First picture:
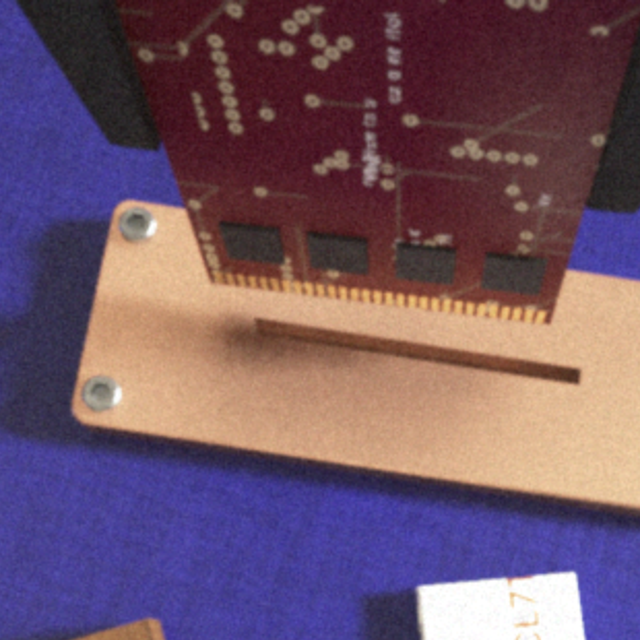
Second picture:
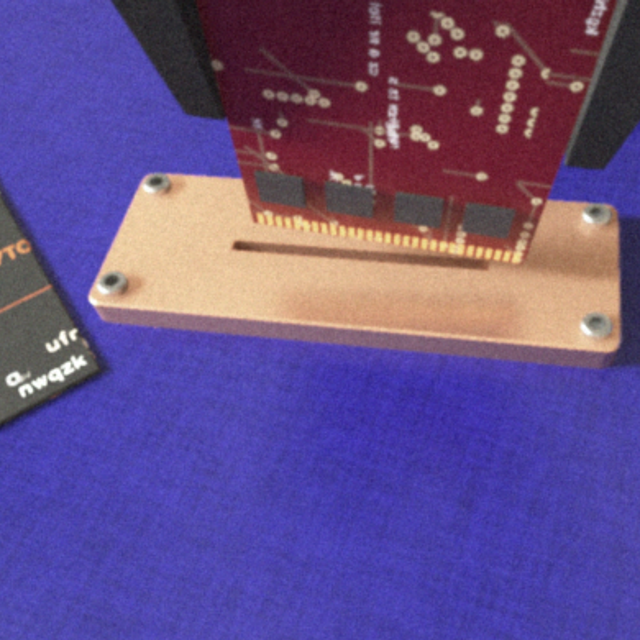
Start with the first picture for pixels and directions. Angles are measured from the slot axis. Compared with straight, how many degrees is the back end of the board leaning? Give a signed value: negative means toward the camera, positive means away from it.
+9°
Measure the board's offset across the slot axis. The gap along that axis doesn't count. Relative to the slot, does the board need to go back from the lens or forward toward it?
Forward toward the lens, 3.9 mm.
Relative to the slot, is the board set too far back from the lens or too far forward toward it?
Too far back from the lens, 3.9 mm.
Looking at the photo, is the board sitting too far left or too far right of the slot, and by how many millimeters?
Too far left, 8.6 mm
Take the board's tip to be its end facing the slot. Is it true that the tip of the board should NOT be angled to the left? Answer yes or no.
no
